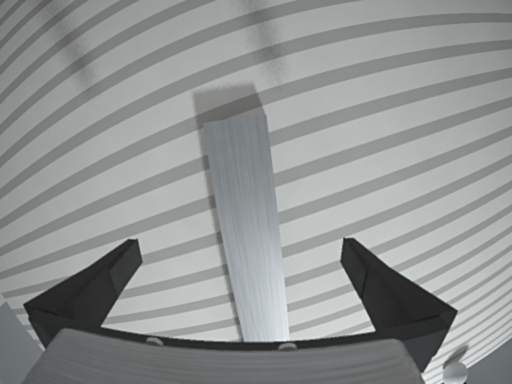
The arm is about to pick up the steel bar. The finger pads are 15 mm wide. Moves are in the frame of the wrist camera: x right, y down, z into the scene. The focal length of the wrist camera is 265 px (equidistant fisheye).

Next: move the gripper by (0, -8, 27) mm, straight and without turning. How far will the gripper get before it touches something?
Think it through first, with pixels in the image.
Path of the gripper's tip: (238, 253) to (241, 230)
Height above the table: 57 mm to 29 mm
Nothing is in the way.
Answer: All the way

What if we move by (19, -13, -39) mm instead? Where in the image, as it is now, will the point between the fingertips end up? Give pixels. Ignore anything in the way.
(284, 242)

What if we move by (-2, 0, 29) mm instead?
(237, 242)

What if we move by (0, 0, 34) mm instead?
(241, 241)

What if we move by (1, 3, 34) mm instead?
(243, 245)

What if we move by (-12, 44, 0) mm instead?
(217, 326)

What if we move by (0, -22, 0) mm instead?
(238, 209)

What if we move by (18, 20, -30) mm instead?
(276, 314)
